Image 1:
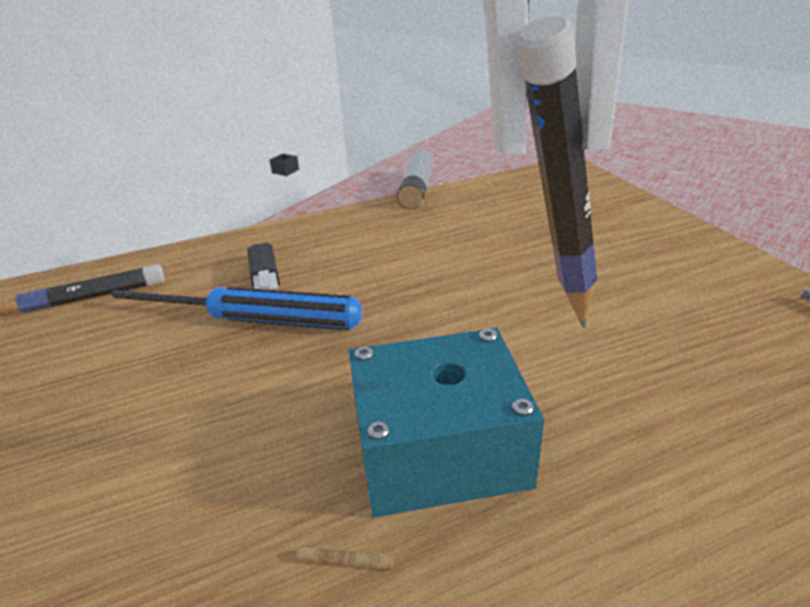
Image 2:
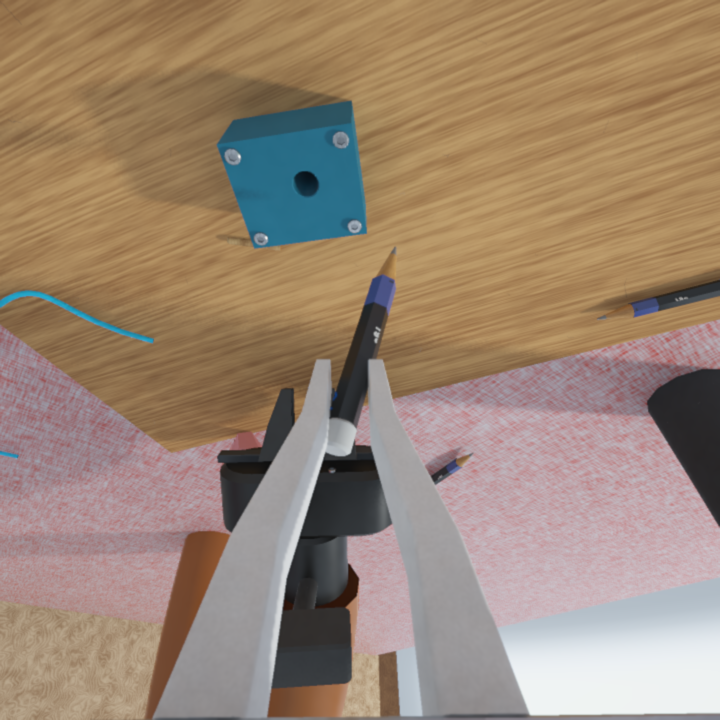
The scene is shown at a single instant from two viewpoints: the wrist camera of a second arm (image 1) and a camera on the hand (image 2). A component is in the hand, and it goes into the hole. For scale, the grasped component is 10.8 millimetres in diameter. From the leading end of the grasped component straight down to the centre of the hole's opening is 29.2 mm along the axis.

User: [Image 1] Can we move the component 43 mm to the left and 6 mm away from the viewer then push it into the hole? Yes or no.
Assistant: No. Swing the component's back end 12° to the right and 16° away from the viewer, pivoting on its leading end. Then make that move, and guide it straight in.
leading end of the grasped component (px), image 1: [583, 326]
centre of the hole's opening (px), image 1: [448, 373]
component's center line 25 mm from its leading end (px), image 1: [576, 271]
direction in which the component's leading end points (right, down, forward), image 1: [0.30, 0.64, 0.71]
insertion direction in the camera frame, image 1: [0.05, 0.83, 0.56]
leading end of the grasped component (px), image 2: [395, 247]
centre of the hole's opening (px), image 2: [305, 184]
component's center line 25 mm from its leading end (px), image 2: [382, 289]
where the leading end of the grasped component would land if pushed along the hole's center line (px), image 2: [391, 216]
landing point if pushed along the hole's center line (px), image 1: [573, 396]
